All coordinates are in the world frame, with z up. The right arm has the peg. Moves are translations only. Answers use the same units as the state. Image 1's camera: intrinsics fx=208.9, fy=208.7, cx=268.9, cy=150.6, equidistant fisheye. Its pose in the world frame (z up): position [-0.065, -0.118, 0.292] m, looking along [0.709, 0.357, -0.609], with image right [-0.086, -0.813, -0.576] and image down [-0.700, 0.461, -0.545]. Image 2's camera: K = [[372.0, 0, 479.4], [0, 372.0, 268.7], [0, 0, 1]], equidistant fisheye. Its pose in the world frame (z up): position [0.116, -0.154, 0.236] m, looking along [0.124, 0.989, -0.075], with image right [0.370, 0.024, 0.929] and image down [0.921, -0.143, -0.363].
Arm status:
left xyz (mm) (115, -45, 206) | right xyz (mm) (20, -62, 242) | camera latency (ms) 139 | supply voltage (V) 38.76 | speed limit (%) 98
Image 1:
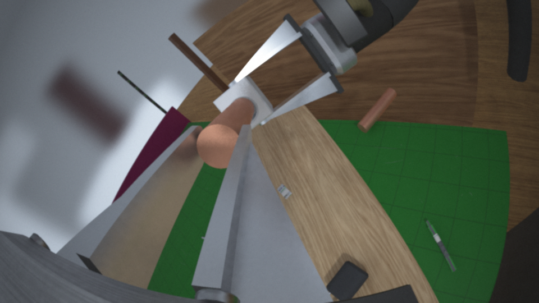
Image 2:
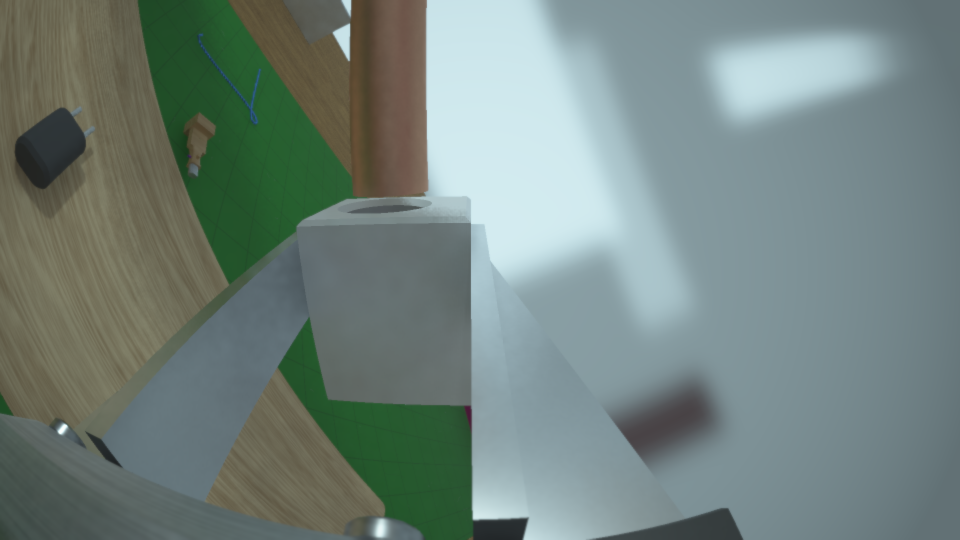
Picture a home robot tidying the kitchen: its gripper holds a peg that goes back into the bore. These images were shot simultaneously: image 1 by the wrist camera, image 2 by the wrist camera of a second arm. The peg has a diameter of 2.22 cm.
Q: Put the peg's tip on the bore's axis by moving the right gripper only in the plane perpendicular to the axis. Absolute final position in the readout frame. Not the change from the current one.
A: (19, -61, 240)

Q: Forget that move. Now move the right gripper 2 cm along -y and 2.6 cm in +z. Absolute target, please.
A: (20, -82, 268)
